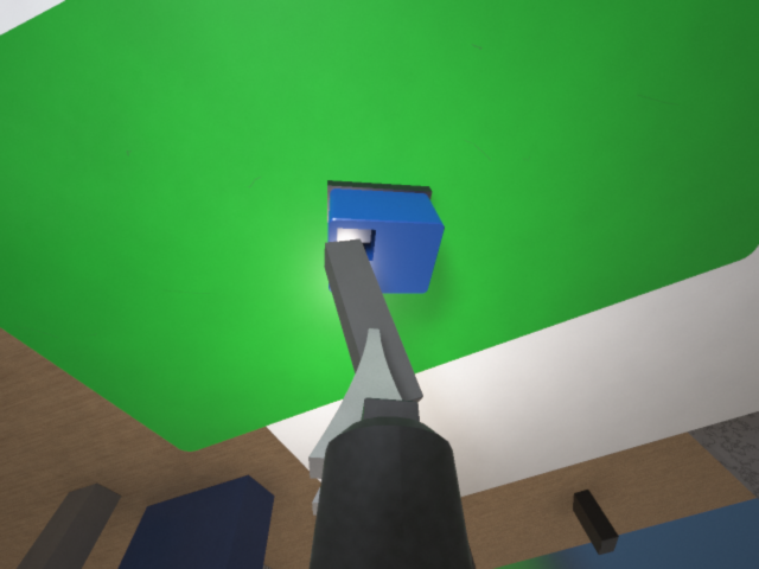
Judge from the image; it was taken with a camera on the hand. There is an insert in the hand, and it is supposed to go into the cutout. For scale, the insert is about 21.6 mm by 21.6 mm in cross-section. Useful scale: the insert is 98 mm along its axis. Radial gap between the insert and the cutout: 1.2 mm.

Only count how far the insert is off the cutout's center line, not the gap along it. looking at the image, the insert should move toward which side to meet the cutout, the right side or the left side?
the right side
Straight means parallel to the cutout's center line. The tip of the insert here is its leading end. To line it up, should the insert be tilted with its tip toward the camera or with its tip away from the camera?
Tilt it 14.6° with its tip away from the camera.
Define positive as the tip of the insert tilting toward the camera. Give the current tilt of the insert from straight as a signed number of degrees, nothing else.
14.6
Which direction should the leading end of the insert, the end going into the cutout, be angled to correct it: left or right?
right
